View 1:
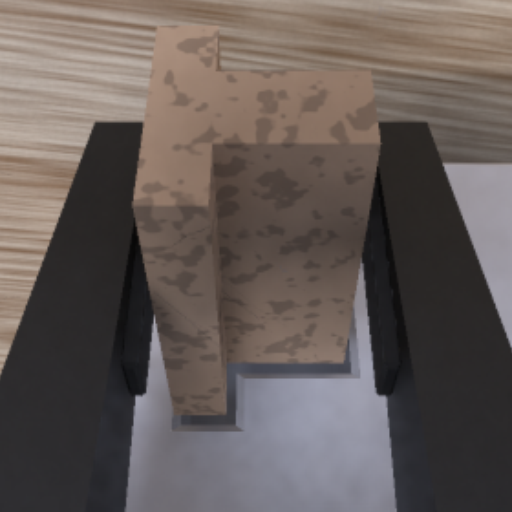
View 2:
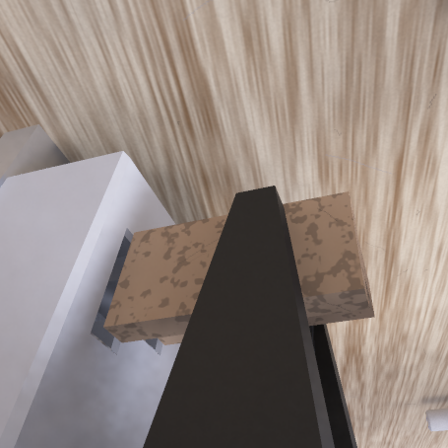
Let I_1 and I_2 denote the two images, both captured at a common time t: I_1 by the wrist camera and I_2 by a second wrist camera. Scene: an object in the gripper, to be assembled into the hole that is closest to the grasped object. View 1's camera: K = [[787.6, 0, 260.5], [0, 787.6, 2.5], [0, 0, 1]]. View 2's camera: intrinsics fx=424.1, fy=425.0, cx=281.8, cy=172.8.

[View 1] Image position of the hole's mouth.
(267, 335)

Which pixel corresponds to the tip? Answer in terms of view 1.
(260, 329)

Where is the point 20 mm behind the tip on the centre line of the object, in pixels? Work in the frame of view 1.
(260, 251)

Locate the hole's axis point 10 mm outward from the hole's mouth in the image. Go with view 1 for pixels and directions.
(268, 299)

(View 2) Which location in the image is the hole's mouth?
(140, 305)

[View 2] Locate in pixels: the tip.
(146, 302)

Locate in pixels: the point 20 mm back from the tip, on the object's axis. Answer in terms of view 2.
(236, 288)

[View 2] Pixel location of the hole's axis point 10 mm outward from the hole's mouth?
(183, 299)

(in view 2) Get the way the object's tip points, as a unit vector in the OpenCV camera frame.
[-0.96, 0.20, 0.18]

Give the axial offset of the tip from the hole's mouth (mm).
2

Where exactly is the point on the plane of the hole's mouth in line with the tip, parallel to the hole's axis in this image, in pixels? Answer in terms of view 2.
(138, 304)

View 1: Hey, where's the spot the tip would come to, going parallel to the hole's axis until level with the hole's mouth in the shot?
(260, 336)

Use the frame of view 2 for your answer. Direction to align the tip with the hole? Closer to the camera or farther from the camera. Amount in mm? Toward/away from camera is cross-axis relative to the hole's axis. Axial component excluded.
1 mm farther

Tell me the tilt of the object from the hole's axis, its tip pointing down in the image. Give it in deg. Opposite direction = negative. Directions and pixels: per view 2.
0
